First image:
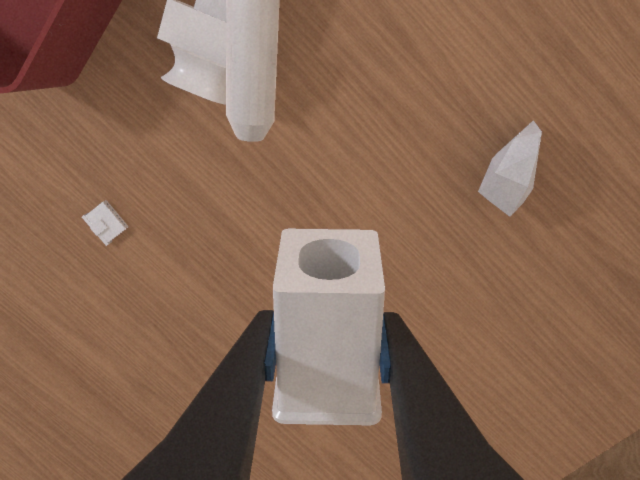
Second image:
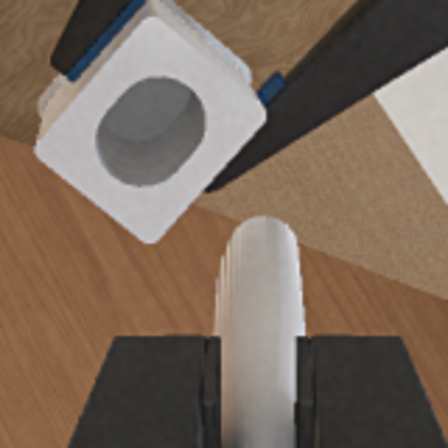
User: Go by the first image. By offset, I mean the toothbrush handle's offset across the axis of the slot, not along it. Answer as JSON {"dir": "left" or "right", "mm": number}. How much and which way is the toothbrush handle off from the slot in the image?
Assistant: {"dir": "left", "mm": 17.1}

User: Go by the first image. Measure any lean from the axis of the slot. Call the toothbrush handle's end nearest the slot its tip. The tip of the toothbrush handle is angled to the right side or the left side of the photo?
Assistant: It is angled to the left side.

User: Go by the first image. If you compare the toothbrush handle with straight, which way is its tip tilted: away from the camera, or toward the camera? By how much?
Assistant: Toward the camera, 4 degrees

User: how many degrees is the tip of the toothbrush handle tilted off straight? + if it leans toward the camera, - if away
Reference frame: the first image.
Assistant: +4°
